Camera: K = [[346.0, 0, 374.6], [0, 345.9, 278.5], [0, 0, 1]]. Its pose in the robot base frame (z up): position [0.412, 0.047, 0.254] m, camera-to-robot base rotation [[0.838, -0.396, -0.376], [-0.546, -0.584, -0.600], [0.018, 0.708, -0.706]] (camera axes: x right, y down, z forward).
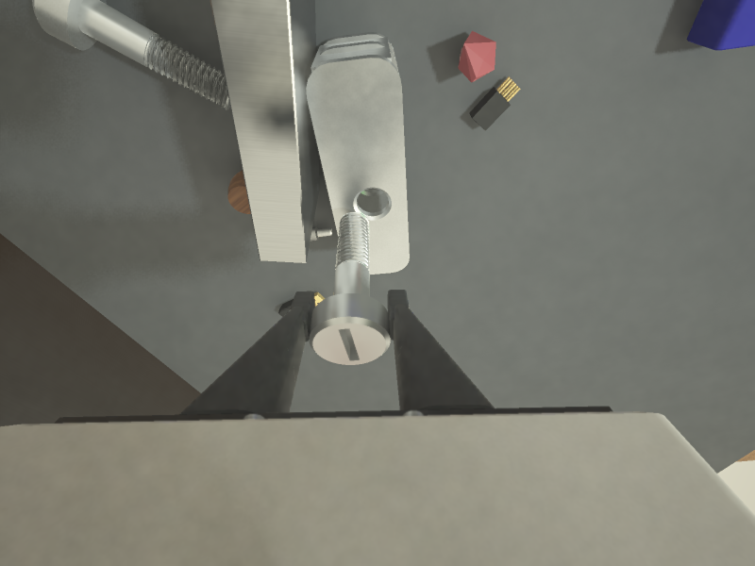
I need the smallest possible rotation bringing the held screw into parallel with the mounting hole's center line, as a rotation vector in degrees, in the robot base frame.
[0, 0, 0]
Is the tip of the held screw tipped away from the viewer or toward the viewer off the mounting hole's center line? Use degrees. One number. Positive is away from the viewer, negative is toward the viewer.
0
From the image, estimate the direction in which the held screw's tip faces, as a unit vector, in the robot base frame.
[0.00, 0.00, -1.00]
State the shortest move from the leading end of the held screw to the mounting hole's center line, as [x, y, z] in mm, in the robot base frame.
[11.4, -0.2, 0.0]
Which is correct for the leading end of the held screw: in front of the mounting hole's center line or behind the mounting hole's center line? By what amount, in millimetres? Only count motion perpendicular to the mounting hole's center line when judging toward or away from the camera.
6.4 mm behind
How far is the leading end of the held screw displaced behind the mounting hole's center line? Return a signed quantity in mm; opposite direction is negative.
6.4
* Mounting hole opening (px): (372, 204)
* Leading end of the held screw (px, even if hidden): (354, 223)
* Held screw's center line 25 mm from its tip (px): (353, 255)
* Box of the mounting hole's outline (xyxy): [356, 189, 388, 217]
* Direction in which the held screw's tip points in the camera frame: [-0.02, -0.71, 0.70]
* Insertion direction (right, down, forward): [-0.02, -0.71, 0.71]
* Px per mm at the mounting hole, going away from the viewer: 1.6
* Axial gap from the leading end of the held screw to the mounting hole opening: 8.9 mm
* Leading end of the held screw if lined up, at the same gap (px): (372, 214)
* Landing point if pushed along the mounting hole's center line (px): (354, 214)
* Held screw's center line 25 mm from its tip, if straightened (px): (353, 255)
